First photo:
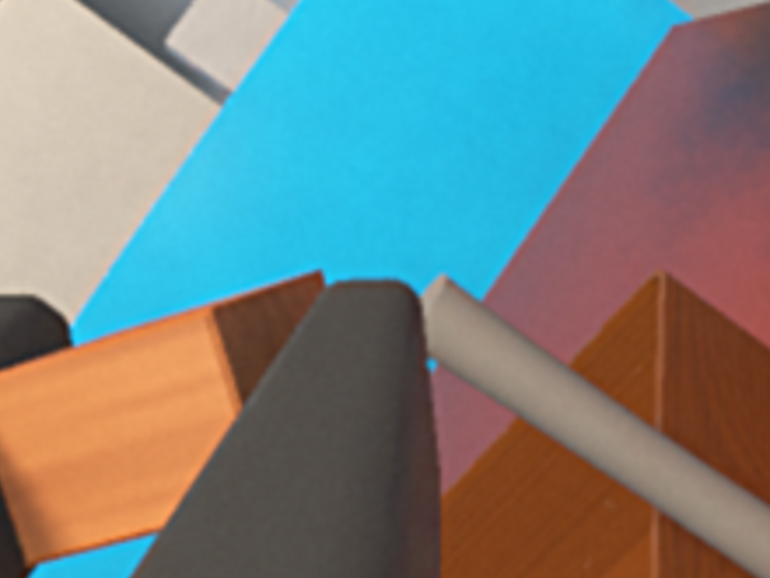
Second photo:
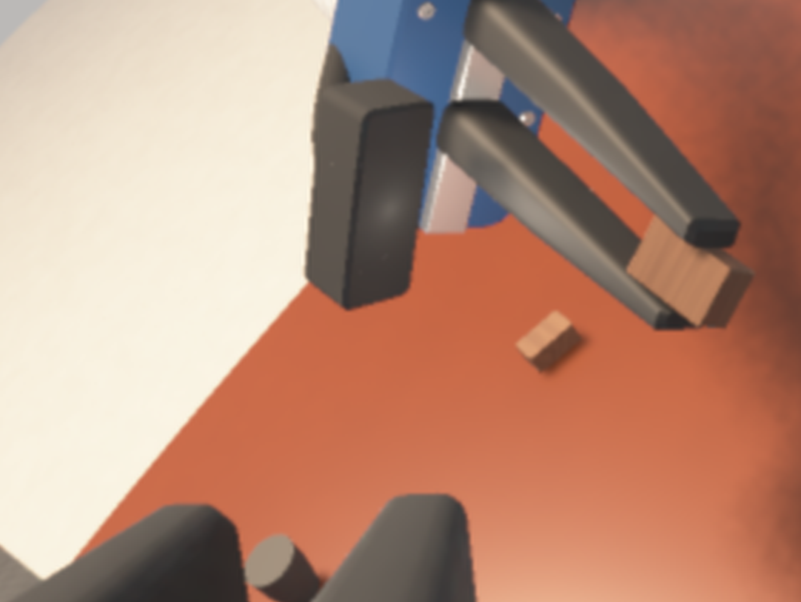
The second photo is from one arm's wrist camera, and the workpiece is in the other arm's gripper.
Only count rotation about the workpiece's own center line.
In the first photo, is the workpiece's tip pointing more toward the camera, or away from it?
away
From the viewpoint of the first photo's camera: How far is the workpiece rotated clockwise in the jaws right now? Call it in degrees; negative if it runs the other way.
-14
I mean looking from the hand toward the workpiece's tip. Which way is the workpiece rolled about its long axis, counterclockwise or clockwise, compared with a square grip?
counterclockwise
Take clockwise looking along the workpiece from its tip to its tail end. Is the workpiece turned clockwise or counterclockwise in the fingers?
clockwise
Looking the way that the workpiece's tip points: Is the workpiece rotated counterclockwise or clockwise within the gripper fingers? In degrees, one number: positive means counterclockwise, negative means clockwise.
14
